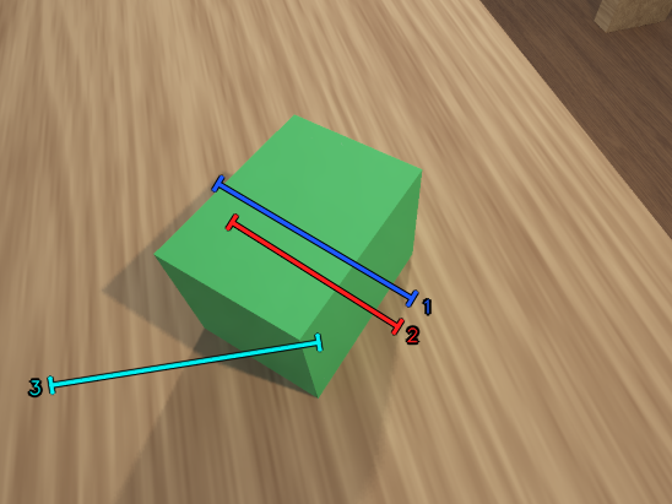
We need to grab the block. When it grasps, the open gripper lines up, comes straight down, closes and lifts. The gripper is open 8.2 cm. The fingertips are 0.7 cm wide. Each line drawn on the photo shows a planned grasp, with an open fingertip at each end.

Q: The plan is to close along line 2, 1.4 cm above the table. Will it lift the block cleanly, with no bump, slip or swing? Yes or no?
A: Yes
